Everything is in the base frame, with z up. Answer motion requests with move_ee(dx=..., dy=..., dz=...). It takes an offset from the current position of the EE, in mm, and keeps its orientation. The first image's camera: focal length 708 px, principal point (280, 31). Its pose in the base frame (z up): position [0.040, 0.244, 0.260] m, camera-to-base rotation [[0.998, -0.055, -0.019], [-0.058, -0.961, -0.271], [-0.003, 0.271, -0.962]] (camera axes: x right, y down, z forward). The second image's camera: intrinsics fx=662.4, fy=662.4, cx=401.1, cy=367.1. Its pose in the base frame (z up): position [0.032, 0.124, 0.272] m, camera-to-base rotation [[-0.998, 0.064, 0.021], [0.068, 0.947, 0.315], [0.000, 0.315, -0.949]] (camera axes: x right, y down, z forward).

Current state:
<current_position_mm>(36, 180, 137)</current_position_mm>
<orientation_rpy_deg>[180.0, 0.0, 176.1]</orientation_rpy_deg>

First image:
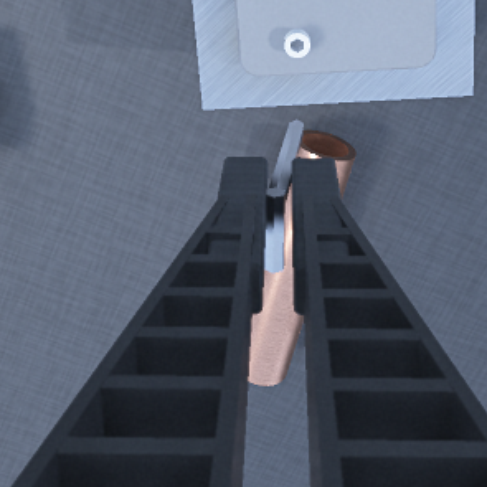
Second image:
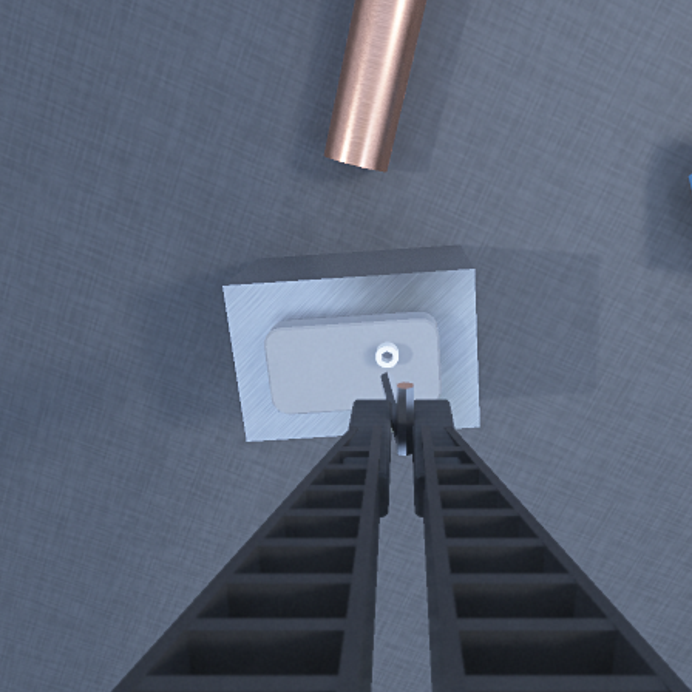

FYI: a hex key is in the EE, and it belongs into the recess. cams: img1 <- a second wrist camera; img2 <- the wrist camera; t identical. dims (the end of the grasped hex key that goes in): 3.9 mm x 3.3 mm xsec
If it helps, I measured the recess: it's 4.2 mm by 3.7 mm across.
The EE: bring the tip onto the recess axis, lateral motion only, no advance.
move_ee(dx=1, dy=7, dz=0)
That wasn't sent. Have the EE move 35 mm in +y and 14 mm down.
move_ee(dx=0, dy=35, dz=-14)
